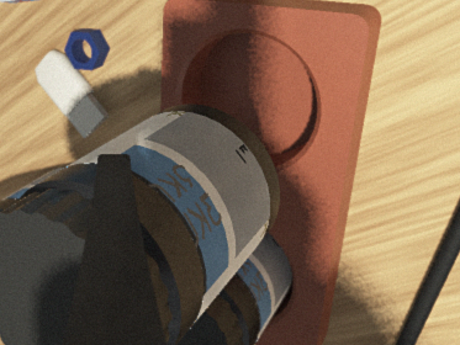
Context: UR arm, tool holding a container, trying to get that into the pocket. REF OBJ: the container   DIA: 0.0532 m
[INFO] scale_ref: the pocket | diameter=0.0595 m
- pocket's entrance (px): (243, 105)
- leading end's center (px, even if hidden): (203, 179)
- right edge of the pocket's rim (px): (315, 119)
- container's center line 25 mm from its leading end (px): (165, 211)
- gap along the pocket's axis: 62.5 mm
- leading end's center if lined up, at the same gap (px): (174, 157)
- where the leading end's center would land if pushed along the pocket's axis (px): (268, 122)
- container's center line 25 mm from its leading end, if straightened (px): (167, 211)
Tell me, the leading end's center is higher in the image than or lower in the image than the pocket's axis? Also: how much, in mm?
5.2 mm lower
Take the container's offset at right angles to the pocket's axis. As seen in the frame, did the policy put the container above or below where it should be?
Below
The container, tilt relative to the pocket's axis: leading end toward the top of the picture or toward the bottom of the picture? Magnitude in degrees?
0.7 degrees up
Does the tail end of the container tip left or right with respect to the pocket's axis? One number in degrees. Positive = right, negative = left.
-1.4
